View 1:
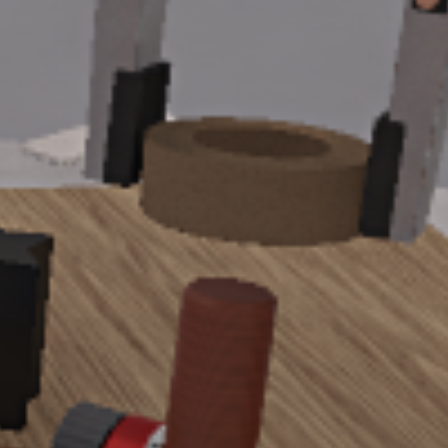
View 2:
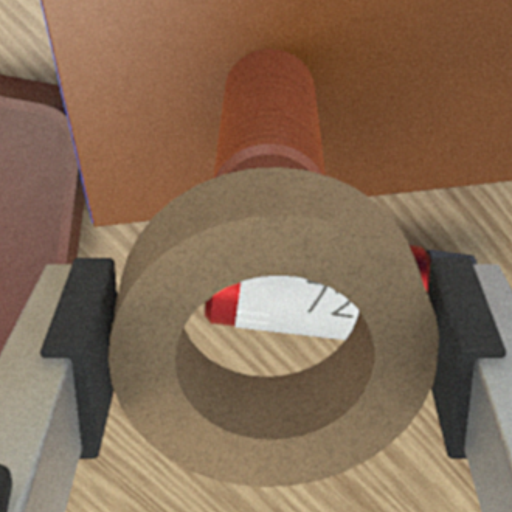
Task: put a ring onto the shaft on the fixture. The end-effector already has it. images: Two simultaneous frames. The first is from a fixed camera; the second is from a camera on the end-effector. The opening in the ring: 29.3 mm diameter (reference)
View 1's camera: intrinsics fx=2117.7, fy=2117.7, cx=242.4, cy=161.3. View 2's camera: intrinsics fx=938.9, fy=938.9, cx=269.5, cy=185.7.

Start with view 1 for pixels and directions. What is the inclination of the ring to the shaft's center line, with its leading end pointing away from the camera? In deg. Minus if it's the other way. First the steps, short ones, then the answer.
If it were straight, the ring would be seen about 75° from end-on
It's seen about 76° from end-on
Its rear end leans 76 - 75 = 1° away from the camera, so its leading end points towards the camera
=> -1
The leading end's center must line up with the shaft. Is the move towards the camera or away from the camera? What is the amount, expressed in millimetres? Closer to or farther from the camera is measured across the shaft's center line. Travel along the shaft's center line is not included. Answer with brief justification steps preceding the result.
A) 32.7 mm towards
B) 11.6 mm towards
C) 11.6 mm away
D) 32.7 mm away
View 1: leading end at [255, 215], shaft at [231, 289]
View 2: leading end at [270, 302], shaft at [269, 200]
Let g be the gap along the axis, d the offset away from view 1's camera, and s the offset to the right in view 1
s ≈ 2.9 mm
In view 1 it looks 15.9 mm out along the axis: 0.96 g + 0.29 d = 15.9
In view 2 it looks 16.5 mm out along the axis: 0.45 g + 0.86 d + 0.23 s = 16.5
Solving: g = 13.1 mm, d = 11.6 mm
=> B
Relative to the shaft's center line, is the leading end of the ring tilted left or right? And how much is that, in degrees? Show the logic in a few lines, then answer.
Leading end at [255, 215]
10 mm back along its center line: [259, 169]
If it were straight, that would be at [261, 169]
The difference has a component of 2.3 px left
At about 4.83 px/mm, that's 2.3 / 4.83 = 0.5 mm
Its rear end leans asin(0.5 / 10) = 3° that way, so its leading end points right
=> right, 3°
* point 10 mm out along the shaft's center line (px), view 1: [237, 243]
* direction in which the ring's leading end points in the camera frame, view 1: [-0.08, 0.97, 0.22]
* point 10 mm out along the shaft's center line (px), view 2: [269, 229]
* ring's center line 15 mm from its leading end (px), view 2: [275, 358]
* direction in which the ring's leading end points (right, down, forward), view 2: [-0.05, -0.44, 0.90]
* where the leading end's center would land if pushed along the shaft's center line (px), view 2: [270, 261]
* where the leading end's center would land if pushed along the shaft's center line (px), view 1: [247, 276]
